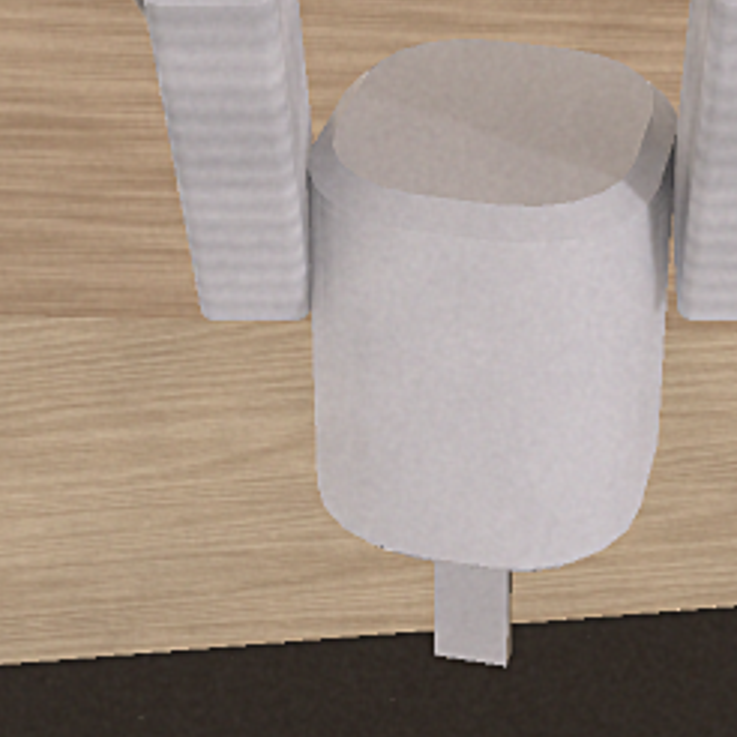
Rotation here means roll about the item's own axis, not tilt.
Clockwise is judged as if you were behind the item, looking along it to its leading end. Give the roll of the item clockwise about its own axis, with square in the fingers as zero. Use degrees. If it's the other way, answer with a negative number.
13
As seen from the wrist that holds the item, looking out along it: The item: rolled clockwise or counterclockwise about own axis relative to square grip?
clockwise
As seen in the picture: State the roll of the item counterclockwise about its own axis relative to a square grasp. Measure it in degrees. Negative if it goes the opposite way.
-13
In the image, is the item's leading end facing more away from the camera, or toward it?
away
